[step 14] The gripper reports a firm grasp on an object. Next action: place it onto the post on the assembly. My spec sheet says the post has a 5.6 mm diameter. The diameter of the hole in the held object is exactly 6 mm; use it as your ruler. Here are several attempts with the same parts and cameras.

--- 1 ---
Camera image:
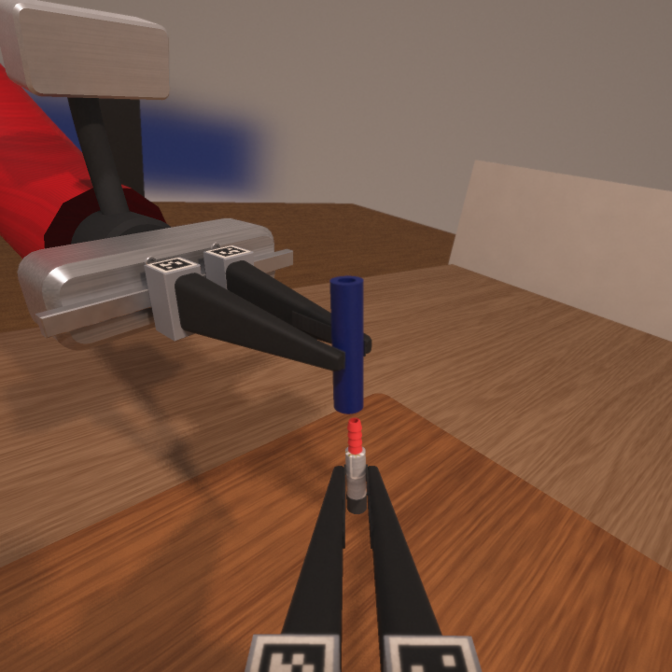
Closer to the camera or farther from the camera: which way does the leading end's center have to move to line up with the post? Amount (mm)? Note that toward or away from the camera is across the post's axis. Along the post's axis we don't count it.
2 mm closer
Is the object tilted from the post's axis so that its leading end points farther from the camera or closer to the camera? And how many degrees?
0.3° farther
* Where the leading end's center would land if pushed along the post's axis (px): (349, 418)
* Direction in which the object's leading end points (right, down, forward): [0.02, 0.92, 0.39]
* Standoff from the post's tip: 5 mm

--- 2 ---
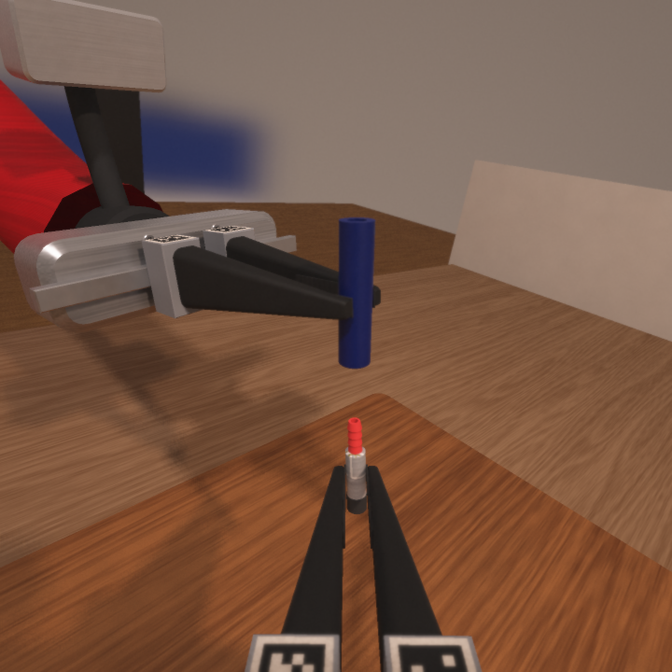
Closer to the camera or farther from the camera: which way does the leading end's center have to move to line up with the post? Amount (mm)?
1 mm farther
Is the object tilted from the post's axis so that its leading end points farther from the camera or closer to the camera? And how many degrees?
0.7° farther
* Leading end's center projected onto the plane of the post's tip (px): (355, 422)
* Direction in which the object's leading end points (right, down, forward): [0.00, 0.92, 0.39]
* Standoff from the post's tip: 25 mm

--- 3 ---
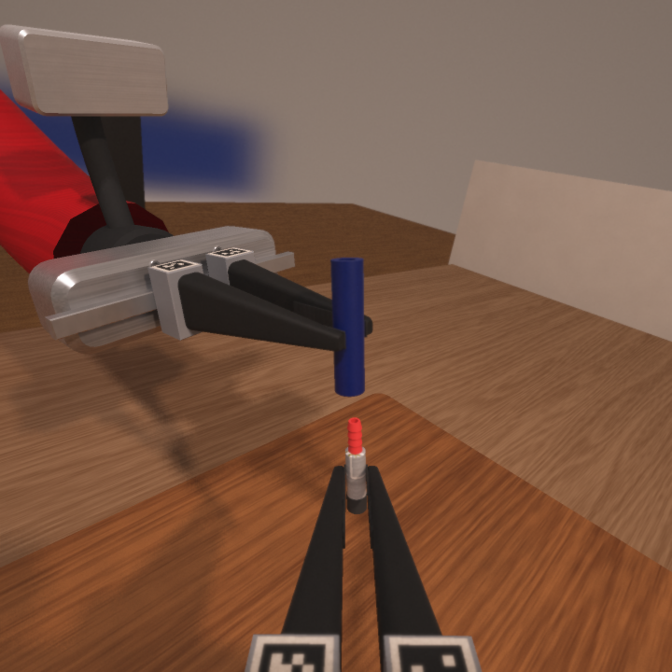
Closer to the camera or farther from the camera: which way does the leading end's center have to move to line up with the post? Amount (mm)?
3 mm closer
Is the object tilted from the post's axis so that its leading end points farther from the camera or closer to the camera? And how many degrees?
5.6° closer
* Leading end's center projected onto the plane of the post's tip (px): (350, 416)
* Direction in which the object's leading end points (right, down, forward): [0.03, 0.96, 0.29]
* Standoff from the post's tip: 11 mm

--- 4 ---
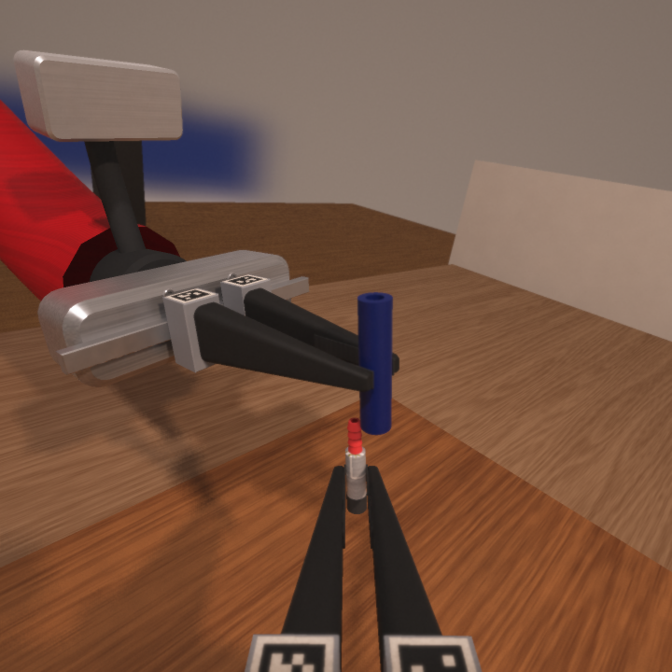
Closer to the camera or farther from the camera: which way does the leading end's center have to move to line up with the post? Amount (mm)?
6 mm farther
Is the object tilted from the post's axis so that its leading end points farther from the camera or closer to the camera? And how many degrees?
0.0°
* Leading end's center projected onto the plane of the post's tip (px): (375, 429)
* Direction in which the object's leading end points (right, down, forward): [0.04, 0.92, 0.38]
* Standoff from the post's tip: 1 mm

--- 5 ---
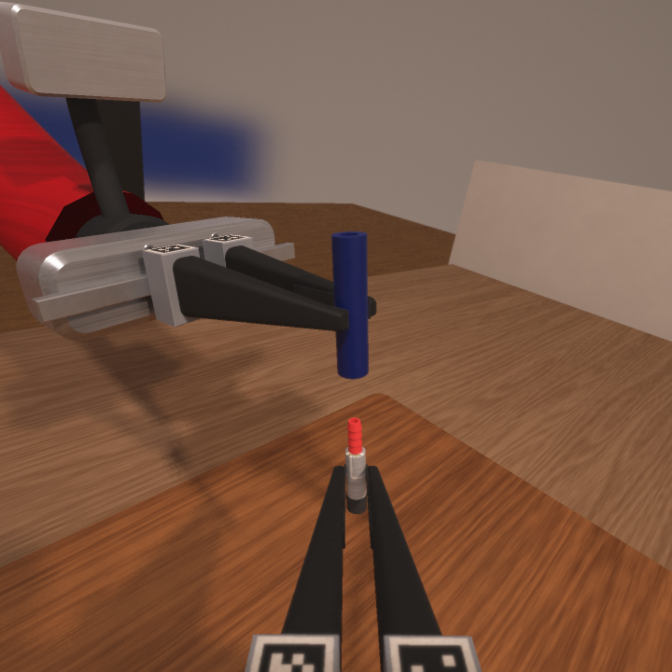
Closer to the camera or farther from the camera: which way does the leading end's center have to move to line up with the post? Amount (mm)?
0 mm
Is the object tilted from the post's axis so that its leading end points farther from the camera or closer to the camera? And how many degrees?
0.0°
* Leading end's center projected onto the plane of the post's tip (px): (354, 420)
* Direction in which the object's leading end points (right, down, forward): [0.04, 0.92, 0.38]
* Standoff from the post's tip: 20 mm

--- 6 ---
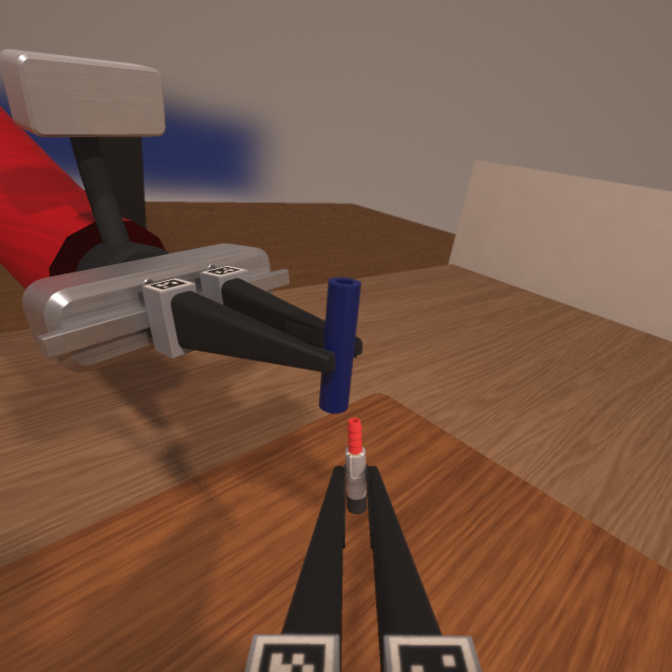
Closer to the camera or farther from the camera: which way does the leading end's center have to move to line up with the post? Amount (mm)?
3 mm closer
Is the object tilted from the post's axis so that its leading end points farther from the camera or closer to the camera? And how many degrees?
0.0°
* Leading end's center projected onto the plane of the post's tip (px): (334, 416)
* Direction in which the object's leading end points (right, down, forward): [-0.08, 0.92, 0.38]
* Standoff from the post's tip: 5 mm

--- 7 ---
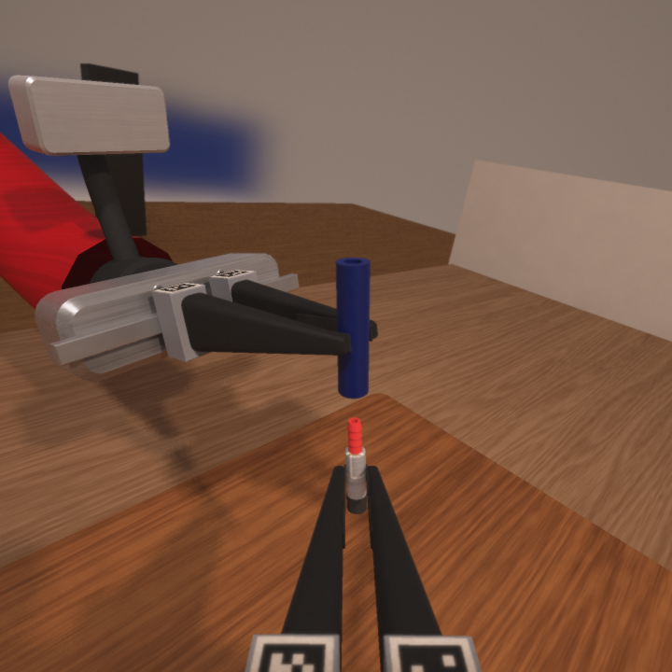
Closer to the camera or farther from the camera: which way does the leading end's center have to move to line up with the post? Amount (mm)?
2 mm closer
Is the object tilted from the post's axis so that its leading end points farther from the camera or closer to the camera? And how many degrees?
1.4° farther
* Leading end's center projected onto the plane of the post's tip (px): (354, 418)
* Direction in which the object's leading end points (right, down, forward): [0.02, 0.91, 0.40]
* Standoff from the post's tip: 12 mm

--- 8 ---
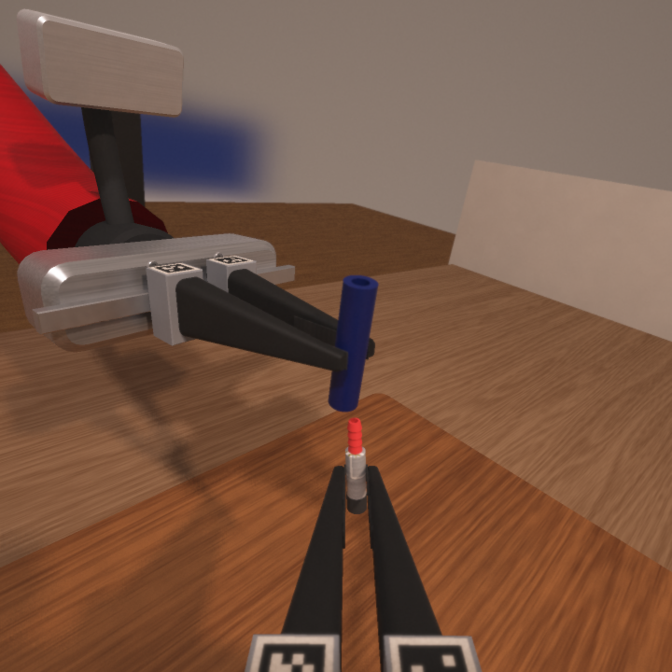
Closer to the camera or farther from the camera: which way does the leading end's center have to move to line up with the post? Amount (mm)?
1 mm closer
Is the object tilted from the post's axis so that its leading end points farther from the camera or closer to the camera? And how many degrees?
7.5° farther
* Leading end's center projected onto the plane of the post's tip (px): (343, 419)
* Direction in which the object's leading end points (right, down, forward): [-0.11, 0.86, 0.50]
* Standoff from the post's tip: 7 mm
